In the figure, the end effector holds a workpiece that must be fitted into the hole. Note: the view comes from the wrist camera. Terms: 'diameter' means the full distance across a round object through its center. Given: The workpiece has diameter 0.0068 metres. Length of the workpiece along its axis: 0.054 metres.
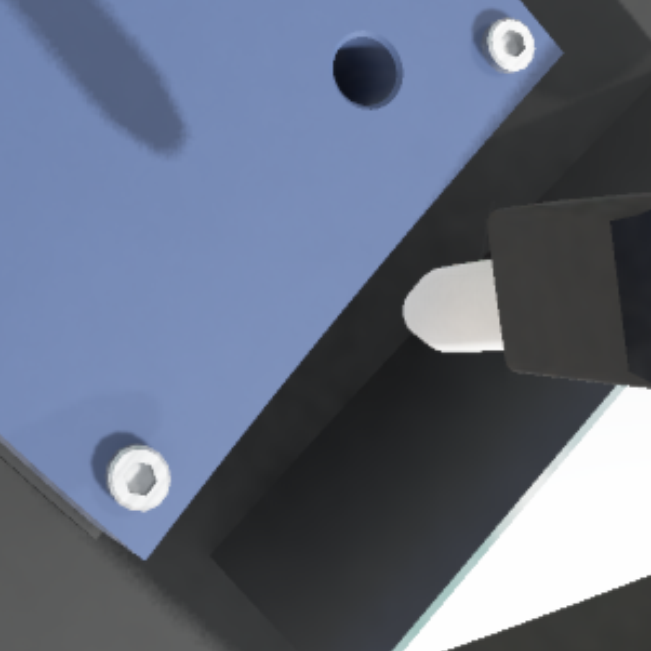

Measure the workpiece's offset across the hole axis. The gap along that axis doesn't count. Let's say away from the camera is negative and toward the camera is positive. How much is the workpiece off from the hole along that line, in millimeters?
+11.9 mm
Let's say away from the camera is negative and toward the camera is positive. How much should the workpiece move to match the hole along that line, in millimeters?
-11.9 mm
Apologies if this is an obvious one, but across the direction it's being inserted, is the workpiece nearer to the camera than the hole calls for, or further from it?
nearer
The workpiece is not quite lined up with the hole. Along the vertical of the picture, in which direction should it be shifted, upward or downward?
Upward
